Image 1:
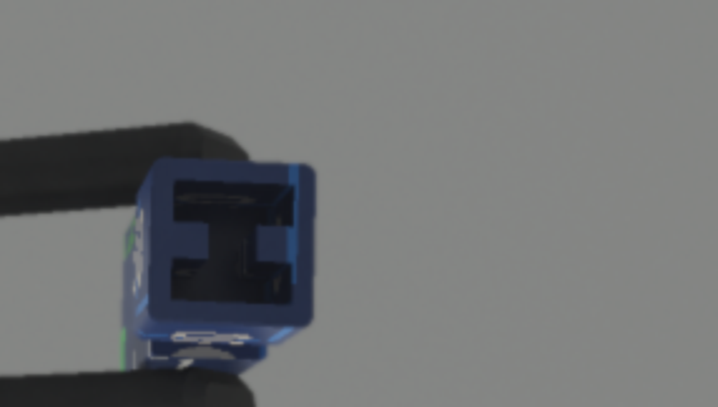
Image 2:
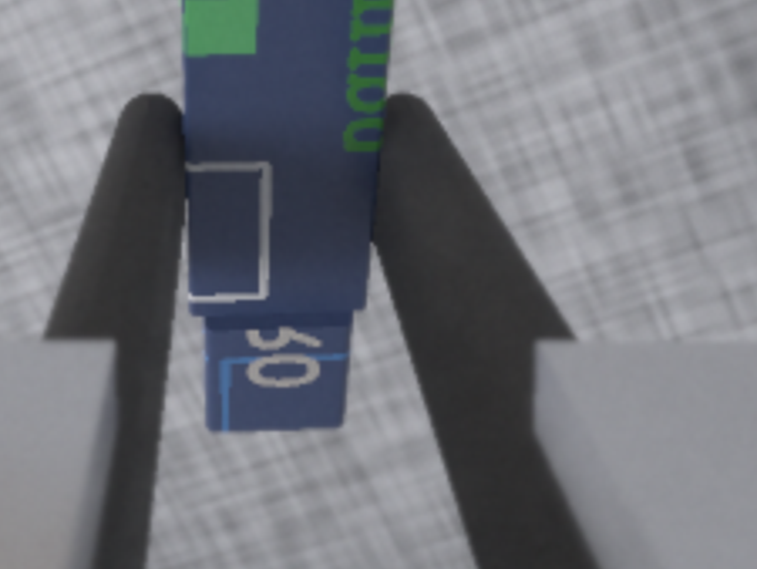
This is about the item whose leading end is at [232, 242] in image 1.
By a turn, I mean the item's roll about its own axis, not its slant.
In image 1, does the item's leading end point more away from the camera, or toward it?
toward

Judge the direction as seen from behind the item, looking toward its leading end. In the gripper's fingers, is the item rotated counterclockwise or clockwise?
counterclockwise

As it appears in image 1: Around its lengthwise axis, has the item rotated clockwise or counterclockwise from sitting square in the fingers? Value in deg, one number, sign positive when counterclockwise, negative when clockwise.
-2
